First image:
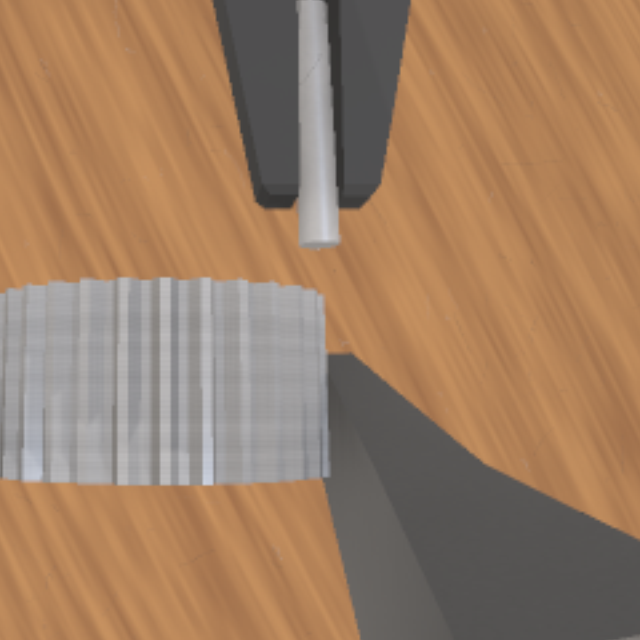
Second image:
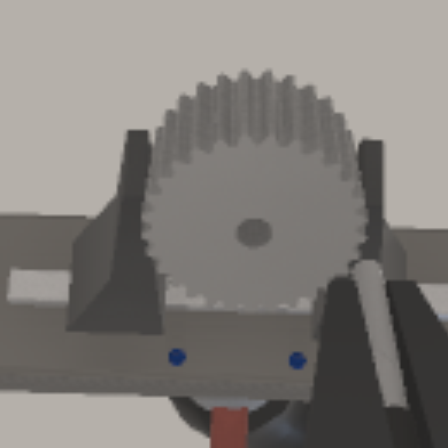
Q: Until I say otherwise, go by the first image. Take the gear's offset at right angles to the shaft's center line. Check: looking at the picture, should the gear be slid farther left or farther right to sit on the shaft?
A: Farther right
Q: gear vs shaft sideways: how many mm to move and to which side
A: 20.5 mm, right
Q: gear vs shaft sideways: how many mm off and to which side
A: 20.5 mm, left
